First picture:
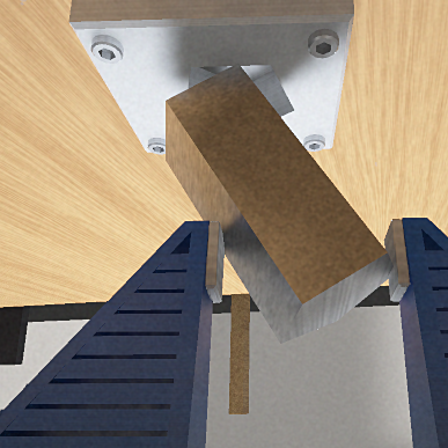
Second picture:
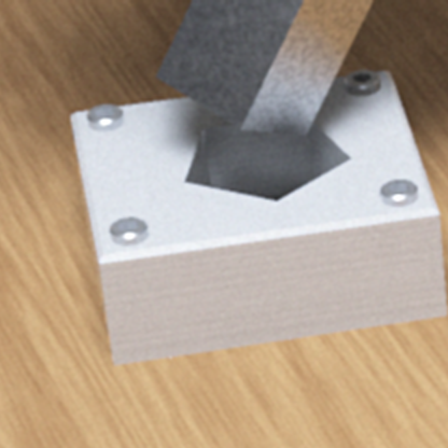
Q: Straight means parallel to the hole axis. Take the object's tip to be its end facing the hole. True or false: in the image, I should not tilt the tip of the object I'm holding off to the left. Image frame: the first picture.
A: True

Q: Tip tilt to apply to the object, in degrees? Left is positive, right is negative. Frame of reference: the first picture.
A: -30°

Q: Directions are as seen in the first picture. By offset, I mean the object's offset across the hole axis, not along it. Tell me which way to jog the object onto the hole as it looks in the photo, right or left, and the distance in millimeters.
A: Right, 5.3 millimeters

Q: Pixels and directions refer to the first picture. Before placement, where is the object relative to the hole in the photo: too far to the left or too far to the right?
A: It's too far to the left.

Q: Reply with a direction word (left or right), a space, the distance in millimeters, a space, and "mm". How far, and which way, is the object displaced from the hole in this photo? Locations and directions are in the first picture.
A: left 5.3 mm

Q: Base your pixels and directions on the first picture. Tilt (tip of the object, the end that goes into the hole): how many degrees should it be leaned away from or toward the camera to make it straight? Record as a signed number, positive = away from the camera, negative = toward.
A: -13°

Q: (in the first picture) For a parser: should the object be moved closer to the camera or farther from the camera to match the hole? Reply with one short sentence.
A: It should be moved farther from the camera.

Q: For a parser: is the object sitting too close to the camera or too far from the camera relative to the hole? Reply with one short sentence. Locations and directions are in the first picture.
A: It is too close to the camera.

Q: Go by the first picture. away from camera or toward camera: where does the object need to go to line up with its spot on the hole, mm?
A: away from camera, 4.8 mm
